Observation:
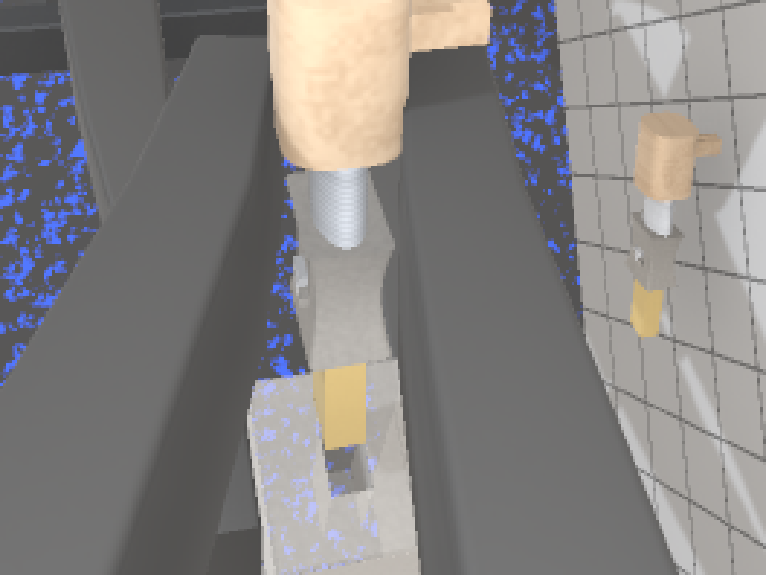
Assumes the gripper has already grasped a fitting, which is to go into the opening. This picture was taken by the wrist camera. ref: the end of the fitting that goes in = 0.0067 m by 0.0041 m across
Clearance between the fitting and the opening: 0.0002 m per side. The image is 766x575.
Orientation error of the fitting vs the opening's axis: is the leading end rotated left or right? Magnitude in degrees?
8 degrees right
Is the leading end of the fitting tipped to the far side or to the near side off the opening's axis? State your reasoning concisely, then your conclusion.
Leading end at (339, 423)
30 mm back along its center line: (338, 200)
If it were straight, that would be at (364, 294)
The difference has a component of 97.1 px to the far side
At about 10.08 px/mm, that's 97.1 / 10.08 = 9.6 mm
Its back end leans asin(9.6 / 30) = 19° that way, so its leading end points to the near side
Final answer: near side
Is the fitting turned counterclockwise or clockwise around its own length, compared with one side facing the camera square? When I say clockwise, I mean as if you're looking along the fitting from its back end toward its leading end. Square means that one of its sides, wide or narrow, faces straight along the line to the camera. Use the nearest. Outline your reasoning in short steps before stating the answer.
Across its leading end, its midline runs from (319, 426) to (358, 419)
Square to the camera, that would run from (319, 423) to (358, 422)
So it's rolled about 11° counterclockwise
Final answer: counterclockwise
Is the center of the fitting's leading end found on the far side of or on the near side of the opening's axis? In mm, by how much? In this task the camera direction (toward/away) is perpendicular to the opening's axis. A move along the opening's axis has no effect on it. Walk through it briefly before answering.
Leading end at (339, 423), opening at (346, 459)
Gap along the axis ≈ 5.1 mm
Pushed straight in, it lands at (335, 440)
Its miss has a component of 16.6 px to the far side
Scale that way ≈ 9.21 px/mm
Offset = 16.6 / 9.21 = 1.8 mm
Final answer: 1.8 mm to the far side
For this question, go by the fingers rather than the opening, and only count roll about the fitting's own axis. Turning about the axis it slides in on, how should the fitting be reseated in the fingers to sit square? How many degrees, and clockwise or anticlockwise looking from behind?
14 degrees clockwise
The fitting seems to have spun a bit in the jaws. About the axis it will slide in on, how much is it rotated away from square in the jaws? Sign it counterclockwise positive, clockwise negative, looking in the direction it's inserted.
14°
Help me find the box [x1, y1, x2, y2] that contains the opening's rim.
[319, 423, 373, 496]
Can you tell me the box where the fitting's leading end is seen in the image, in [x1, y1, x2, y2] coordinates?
[314, 395, 365, 451]
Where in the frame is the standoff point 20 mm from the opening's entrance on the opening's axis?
(362, 387)
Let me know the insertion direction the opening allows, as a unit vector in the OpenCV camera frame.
[-0.13, 0.60, 0.79]
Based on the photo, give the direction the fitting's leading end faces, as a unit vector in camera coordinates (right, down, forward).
[-0.04, 0.84, 0.54]
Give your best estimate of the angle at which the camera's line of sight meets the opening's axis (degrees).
19
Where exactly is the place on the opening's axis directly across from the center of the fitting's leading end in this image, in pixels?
(350, 442)
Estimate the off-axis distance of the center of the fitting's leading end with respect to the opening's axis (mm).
2.4
